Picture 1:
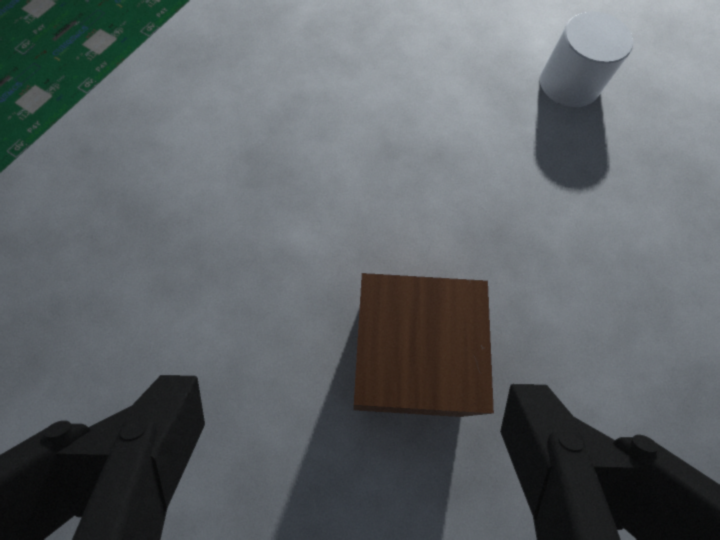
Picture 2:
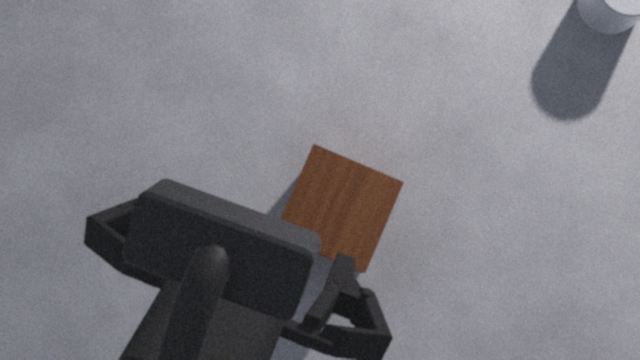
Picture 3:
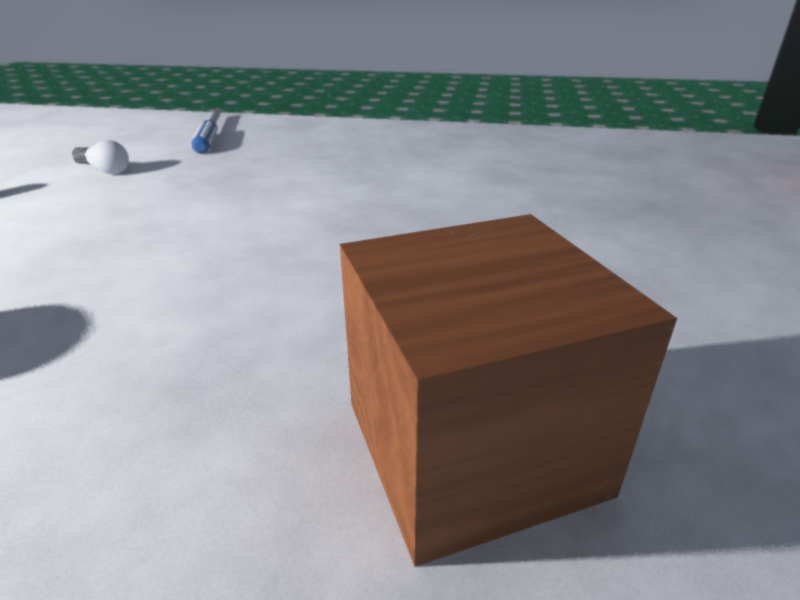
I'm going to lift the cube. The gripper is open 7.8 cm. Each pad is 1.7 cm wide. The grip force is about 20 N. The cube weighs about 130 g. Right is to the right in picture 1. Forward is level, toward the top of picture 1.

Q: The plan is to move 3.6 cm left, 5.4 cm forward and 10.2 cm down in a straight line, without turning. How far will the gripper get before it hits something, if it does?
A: About 8.7 cm
